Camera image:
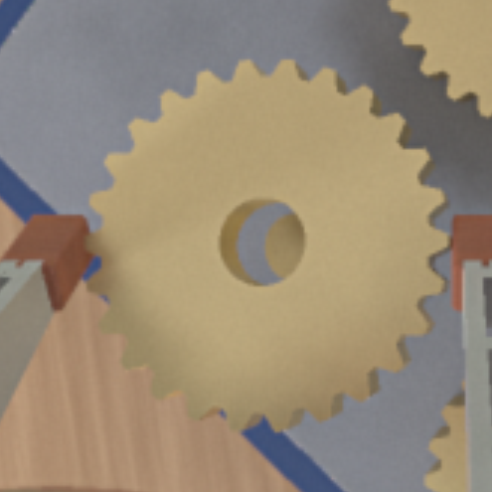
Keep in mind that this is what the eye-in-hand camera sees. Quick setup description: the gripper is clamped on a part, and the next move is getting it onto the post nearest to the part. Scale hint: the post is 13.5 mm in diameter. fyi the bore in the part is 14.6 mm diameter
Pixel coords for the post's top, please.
(297, 247)
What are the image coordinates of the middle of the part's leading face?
(277, 244)
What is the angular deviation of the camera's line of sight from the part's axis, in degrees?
16°
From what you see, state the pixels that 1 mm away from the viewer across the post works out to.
4.9
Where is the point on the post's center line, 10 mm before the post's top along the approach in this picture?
(276, 252)
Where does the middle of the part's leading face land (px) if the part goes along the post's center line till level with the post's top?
(310, 238)
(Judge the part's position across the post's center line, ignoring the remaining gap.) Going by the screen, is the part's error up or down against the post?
The error is up on the screen.
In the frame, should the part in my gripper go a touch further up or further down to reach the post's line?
down
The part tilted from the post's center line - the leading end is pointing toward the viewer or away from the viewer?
away
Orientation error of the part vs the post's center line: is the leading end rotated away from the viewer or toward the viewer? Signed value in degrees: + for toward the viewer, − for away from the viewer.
-8
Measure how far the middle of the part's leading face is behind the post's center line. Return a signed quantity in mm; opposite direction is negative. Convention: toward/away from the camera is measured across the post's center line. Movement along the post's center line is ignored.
-3
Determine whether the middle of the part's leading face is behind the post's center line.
no
